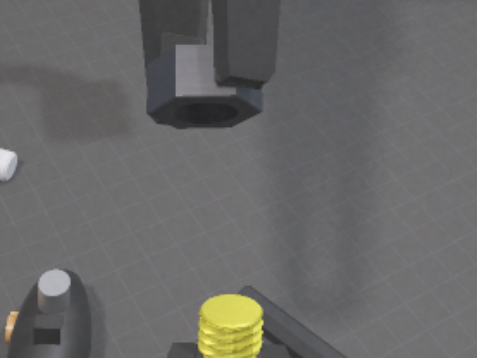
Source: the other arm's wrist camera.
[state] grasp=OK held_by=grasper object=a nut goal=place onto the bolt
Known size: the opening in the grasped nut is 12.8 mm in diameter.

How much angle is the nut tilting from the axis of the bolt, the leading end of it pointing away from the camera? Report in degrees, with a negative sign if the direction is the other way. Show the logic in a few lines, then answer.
If it were straight, the nut would be seen about 73° from end-on
It's seen about 108° from end-on
Its tail end leans 108 - 73 = 35° farther from the camera, so its leading end points closer to the camera
So: -35
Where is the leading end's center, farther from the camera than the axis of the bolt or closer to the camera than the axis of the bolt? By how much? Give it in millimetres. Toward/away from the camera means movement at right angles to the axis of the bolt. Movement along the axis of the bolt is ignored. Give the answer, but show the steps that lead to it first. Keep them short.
Leading end at [205, 113], bolt at [231, 309]
Gap along the axis ≈ 33.5 mm
Pushed straight on, it lands at [197, 282]
Its miss has a component of 25.6 px farther from the camera
Scale that way ≈ 2.64 px/mm
Offset = 25.6 / 2.64 = 9.7 mm
So: farther, 9.7 mm
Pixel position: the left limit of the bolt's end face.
[200, 308]
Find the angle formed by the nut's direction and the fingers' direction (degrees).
0°
